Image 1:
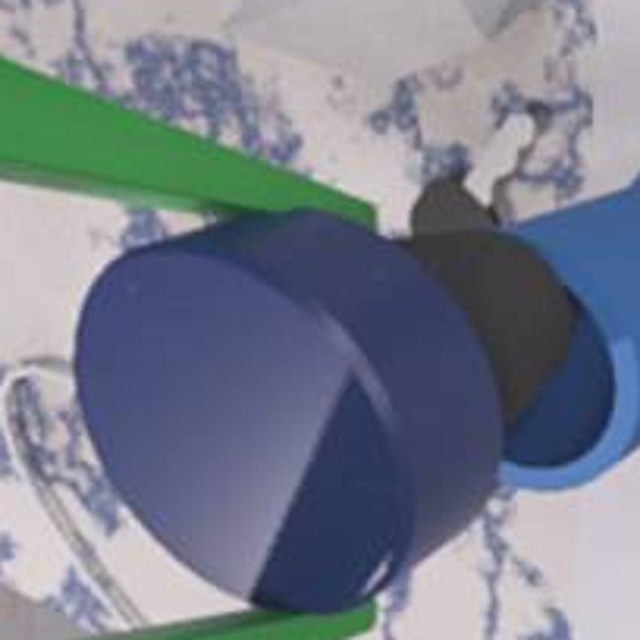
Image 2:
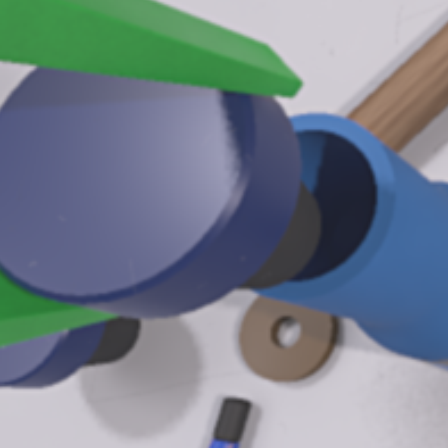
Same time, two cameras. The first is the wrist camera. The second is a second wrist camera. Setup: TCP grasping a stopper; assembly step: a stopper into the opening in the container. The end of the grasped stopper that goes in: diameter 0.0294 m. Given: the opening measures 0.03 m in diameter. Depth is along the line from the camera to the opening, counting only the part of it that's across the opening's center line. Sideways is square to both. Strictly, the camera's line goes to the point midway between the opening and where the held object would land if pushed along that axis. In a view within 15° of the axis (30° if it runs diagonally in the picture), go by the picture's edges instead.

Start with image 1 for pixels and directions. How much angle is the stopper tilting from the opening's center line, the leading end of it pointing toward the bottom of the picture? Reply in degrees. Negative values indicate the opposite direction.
-2
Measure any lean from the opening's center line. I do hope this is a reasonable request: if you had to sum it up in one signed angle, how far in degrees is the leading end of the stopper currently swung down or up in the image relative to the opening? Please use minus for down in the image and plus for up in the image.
+2°
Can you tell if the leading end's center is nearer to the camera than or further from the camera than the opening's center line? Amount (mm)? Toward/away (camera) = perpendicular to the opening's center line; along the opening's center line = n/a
3.0 mm nearer
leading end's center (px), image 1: (498, 311)
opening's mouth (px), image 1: (517, 367)
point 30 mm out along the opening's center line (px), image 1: (360, 446)
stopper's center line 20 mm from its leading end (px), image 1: (395, 362)
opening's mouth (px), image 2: (302, 203)
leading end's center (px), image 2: (263, 231)
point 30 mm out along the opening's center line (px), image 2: (209, 157)
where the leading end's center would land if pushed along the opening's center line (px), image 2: (268, 233)
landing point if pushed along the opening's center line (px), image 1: (507, 307)
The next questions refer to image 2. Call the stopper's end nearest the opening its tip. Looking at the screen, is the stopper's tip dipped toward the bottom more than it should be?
Yes
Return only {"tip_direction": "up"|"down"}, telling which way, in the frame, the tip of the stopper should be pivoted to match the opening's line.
{"tip_direction": "up"}
